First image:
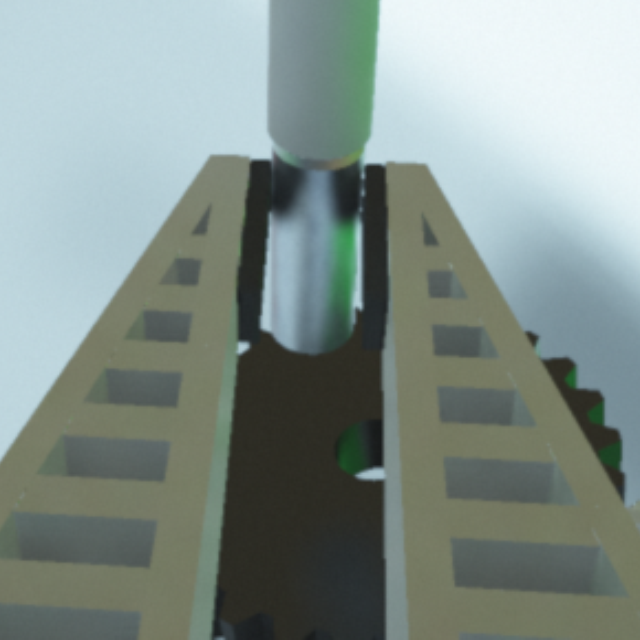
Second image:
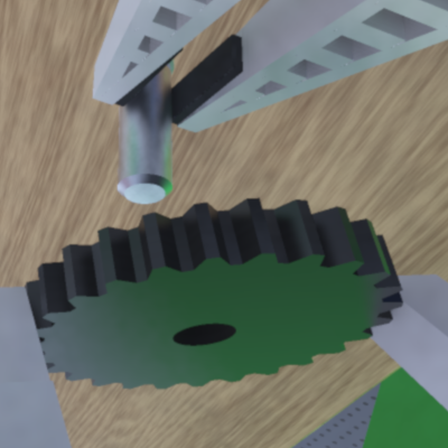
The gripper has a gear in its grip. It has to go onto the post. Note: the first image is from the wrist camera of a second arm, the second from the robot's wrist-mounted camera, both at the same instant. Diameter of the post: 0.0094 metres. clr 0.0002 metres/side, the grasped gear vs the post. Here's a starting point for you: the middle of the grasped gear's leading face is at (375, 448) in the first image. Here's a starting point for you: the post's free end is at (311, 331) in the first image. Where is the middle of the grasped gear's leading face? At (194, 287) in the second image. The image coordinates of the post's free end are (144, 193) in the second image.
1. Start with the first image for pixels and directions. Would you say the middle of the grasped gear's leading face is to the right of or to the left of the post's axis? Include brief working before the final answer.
Leading end at (375, 448), post at (311, 331)
Gap along the axis ≈ 16.6 mm
Pushed straight on, it lands at (383, 348)
Its miss has a component of 73.7 px right
Scale that way ≈ 8.96 px/mm
Offset = 73.7 / 8.96 = 8.2 mm
Final answer: Right
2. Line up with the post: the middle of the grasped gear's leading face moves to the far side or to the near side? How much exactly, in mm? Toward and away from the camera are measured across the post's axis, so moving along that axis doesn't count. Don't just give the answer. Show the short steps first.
The first image: leading end at (375, 448), post at (311, 331)
The second image: leading end at (194, 287), post at (144, 193)
Let g be the gap along the axis, d the offset away from the first image's camera, and s the offset to the right in the first image
s ≈ 8.2 mm
In the first image it looks 13.3 mm out along the axis: 0.71 g - 0.7 d + 0.03 s = 13.3
In the second image it looks 15.6 mm out along the axis: 0.86 g + 0.44 d + 0.25 s = 15.6
Solving: g = 16.7 mm, d = -1.8 mm
Final answer: 1.8 mm to the far side
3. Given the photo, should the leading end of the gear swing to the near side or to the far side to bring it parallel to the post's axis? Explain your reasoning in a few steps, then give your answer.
Leading end at (375, 448)
10 mm back along its center line: (381, 508)
If it were straight, that would be at (370, 502)
The difference has a component of 5.2 px to the near side
At about 6.71 px/mm, that's 5.2 / 6.71 = 0.8 mm
Its back end leans asin(0.8 / 10) = 5° that way, so its leading end points to the far side
Final answer: Near side
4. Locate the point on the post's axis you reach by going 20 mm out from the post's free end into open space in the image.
(306, 449)
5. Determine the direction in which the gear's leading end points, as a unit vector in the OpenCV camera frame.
[-0.13, -0.87, -0.48]
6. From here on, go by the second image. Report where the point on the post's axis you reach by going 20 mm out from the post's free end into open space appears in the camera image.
(143, 298)
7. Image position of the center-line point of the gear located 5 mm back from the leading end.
(200, 315)
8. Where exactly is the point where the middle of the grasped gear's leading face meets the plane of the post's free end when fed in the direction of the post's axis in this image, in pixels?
(191, 201)
